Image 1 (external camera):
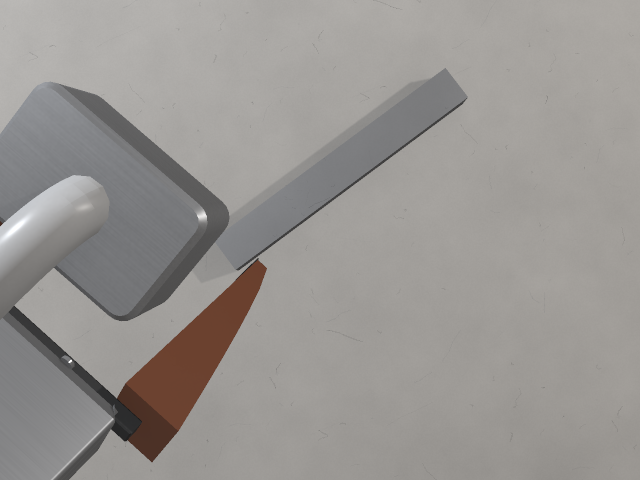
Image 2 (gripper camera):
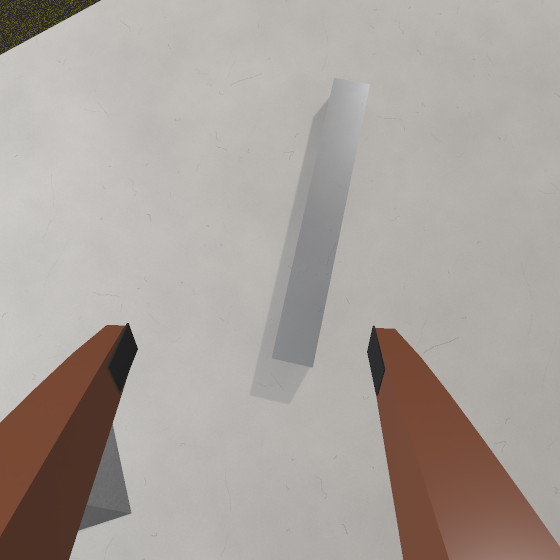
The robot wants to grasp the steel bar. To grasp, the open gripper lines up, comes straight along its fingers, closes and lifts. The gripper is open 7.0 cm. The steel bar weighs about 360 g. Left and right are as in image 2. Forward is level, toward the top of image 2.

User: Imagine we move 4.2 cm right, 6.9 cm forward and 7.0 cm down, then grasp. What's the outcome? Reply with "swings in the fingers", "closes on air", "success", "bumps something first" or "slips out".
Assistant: success
